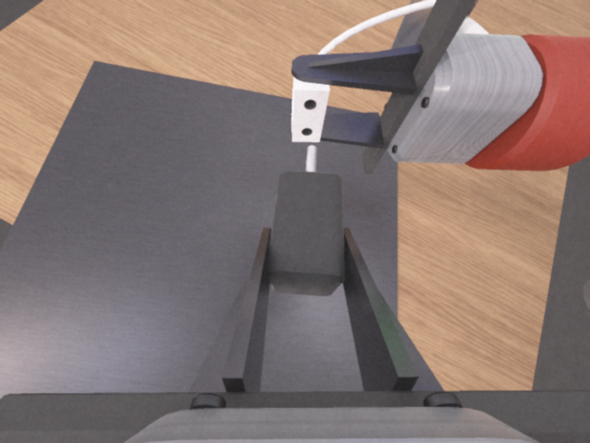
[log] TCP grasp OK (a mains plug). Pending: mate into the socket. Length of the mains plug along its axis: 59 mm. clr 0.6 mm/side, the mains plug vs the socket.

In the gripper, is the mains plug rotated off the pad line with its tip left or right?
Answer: right
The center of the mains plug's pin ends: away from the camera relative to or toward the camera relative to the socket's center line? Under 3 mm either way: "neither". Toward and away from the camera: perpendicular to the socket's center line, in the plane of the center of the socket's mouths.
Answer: neither
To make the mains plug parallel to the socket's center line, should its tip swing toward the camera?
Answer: yes
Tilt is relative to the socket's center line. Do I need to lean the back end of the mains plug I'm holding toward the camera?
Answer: No.
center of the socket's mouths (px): [308, 119]
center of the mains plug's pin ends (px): [310, 162]
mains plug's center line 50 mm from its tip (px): [305, 264]
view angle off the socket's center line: 45 degrees
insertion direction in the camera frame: [-0.01, -0.92, 0.40]
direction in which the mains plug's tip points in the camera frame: [0.07, -0.89, 0.45]
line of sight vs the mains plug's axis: 50 degrees
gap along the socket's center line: 29.3 mm
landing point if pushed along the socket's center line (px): [309, 115]
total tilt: 6 degrees
